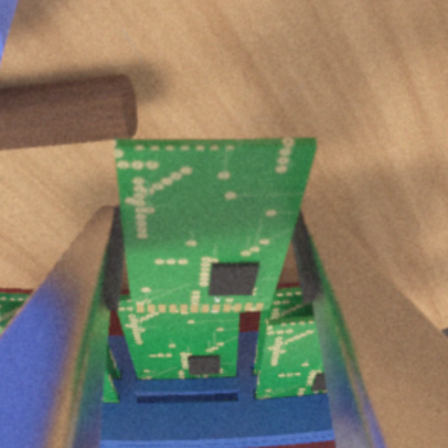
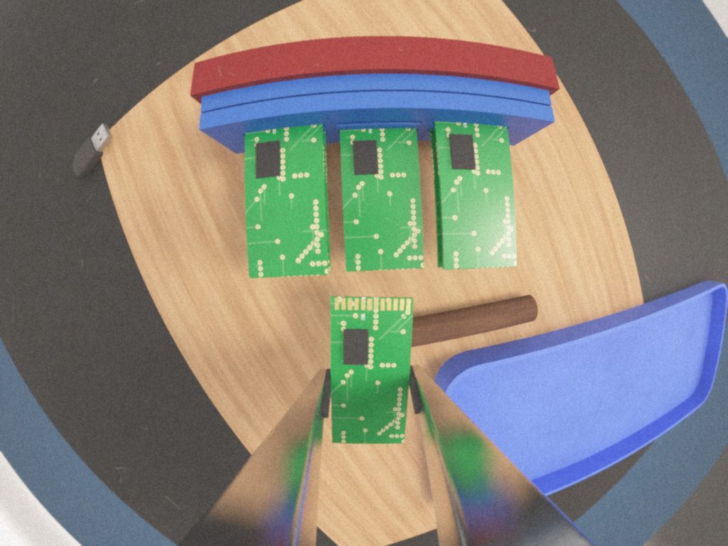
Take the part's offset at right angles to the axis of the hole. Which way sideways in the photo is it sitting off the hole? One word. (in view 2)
left
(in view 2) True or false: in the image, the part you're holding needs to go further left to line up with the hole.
False
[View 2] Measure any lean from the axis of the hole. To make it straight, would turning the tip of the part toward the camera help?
Yes
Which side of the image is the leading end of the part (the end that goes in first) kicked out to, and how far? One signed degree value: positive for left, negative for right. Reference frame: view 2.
-3°
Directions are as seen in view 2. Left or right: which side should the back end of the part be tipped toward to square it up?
Right
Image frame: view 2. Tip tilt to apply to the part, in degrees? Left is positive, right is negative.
+3°
